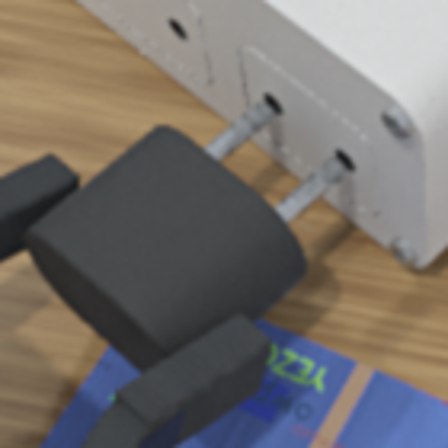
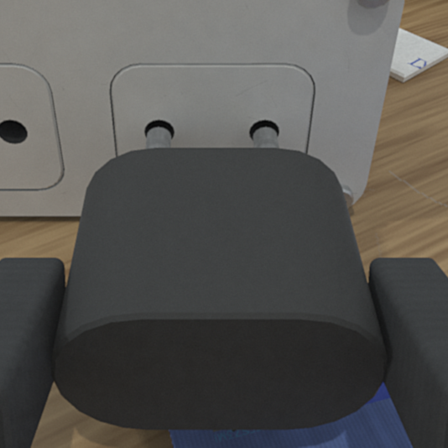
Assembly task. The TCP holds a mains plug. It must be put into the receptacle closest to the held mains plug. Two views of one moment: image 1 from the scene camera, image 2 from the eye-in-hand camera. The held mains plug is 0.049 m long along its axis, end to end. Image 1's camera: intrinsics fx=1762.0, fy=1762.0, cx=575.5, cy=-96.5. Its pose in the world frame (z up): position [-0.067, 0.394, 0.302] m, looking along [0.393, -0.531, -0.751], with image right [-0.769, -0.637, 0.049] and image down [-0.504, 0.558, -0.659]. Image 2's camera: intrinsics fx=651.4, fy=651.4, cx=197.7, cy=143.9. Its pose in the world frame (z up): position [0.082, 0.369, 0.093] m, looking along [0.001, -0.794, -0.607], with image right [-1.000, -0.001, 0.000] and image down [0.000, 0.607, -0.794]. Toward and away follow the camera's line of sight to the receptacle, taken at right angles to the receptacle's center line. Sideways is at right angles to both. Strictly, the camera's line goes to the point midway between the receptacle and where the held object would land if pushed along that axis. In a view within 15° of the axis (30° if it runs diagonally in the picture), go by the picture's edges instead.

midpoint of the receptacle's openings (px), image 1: (309, 132)
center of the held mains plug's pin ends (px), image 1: (304, 135)
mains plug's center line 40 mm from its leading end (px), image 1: (140, 278)
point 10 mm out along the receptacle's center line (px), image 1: (270, 166)
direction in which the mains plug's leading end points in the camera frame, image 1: [0.64, -0.56, 0.53]
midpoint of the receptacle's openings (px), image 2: (211, 132)
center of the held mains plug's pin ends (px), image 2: (211, 135)
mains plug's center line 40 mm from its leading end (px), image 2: (217, 317)
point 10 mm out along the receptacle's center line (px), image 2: (212, 167)
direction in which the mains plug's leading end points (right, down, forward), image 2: [0.00, -0.61, 0.80]
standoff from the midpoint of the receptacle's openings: 1.3 mm
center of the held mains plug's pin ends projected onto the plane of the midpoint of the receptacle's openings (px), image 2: (211, 131)
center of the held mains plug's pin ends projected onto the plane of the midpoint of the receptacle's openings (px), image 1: (309, 131)
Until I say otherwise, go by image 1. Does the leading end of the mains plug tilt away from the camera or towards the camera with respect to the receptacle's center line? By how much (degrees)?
0°
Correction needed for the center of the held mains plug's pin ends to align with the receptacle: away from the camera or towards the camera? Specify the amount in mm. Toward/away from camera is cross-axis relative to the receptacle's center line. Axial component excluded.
away, 0.2 mm
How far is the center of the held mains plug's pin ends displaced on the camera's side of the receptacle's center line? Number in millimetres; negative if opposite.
0.2
